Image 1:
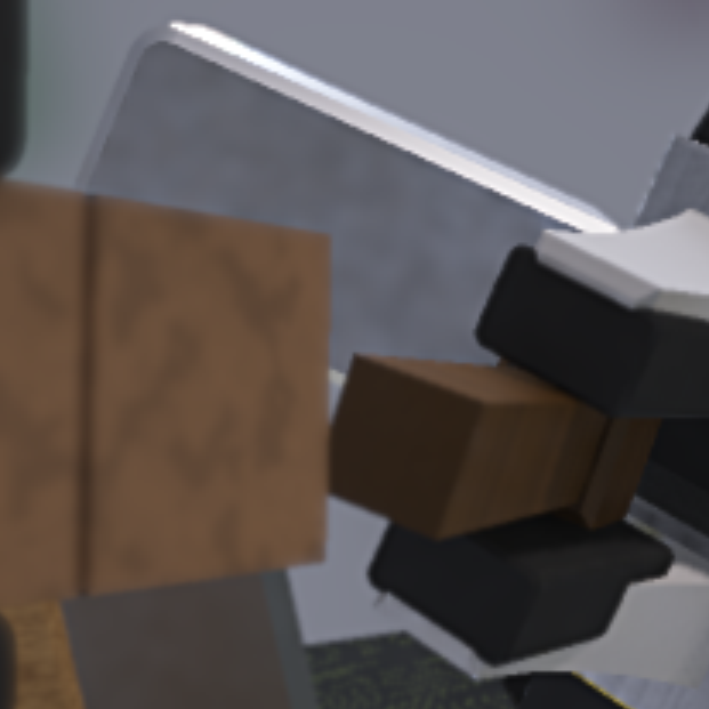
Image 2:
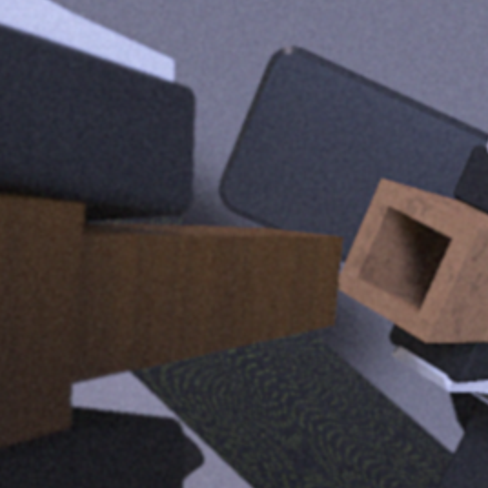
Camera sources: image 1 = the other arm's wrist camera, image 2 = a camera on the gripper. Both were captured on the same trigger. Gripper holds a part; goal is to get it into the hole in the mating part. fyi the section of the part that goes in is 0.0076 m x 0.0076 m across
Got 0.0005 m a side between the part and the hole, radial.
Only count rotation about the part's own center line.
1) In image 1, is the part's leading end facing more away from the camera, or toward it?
toward

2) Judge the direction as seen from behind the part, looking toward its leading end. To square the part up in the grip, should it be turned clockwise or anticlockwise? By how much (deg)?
anticlockwise, 6.6°

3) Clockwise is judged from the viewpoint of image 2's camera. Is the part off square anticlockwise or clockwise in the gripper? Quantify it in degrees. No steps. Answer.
clockwise, 6.6°

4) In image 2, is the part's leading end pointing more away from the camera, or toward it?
away
